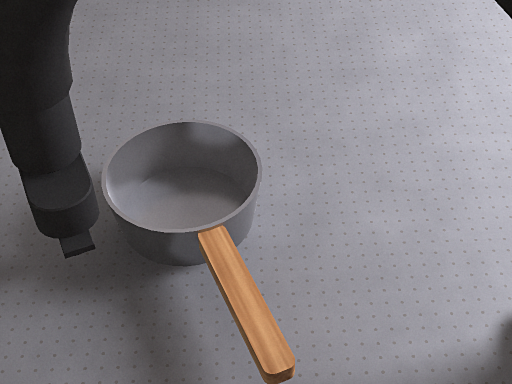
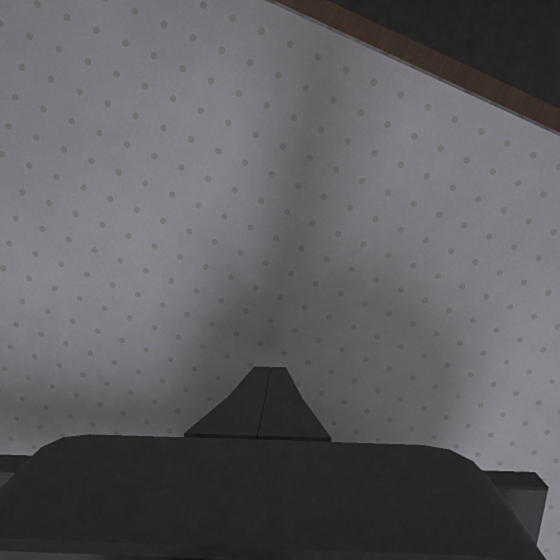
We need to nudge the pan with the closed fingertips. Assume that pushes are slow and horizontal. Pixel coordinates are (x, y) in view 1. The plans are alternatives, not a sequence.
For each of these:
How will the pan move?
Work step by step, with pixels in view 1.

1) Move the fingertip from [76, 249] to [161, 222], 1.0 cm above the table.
Center of mass: [189, 206]
Looking along the push, its line passes 0.1 cm left of the center of mass.
That leaves almost no lever to turn it.
Answer: It slides along with almost no turn.

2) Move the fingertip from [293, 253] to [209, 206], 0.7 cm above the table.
Center of mass: [189, 206]
Looking along the push, its line passes 1.8 cm right of the center of mass.
Pushing on the right turns it counterclockwise.
Answer: It slides, and turns counterclockwise by about 25° (seen from above).
